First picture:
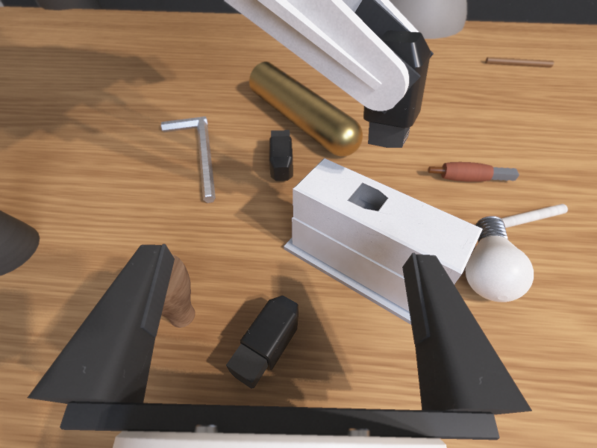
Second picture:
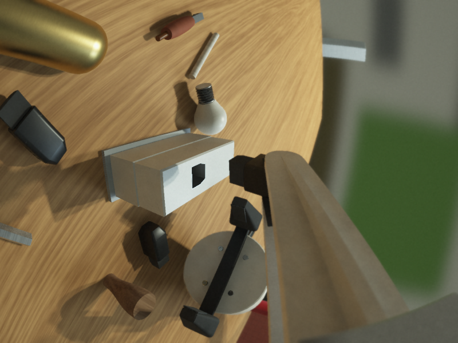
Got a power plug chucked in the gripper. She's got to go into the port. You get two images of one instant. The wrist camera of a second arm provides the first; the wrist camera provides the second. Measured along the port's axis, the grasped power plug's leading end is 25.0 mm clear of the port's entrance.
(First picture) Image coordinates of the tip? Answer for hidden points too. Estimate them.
(389, 138)
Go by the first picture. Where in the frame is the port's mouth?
(369, 197)
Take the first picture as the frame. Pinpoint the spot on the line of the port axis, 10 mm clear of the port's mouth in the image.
(372, 181)
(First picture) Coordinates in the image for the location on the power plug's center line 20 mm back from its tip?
(394, 90)
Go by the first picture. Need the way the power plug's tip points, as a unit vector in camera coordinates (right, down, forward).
[0.10, 0.68, 0.73]
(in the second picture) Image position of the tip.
(236, 166)
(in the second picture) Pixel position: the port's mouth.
(198, 174)
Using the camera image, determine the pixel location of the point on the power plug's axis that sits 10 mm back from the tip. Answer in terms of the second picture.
(252, 171)
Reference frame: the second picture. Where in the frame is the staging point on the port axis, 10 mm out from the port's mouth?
(212, 178)
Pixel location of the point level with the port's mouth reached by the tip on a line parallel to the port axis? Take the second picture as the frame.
(197, 158)
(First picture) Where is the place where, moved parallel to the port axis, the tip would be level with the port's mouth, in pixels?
(377, 183)
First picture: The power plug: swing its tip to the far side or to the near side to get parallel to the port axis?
Far side
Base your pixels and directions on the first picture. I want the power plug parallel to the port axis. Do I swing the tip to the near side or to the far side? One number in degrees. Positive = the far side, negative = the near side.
2
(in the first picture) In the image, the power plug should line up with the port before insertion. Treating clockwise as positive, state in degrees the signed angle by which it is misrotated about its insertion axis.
-7°
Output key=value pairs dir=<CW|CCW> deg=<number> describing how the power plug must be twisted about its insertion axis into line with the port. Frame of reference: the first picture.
dir=CW deg=7
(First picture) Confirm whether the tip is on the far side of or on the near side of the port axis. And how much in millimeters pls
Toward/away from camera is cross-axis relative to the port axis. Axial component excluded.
10.1 mm to the far side
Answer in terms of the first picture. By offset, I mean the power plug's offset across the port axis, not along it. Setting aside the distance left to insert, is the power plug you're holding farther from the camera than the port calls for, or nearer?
Farther
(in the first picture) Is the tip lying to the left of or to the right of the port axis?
Right
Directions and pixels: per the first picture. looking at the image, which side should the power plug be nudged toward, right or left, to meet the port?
left
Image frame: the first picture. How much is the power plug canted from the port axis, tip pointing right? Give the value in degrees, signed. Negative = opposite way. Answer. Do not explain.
7
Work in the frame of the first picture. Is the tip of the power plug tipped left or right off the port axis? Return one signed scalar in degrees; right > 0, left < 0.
7
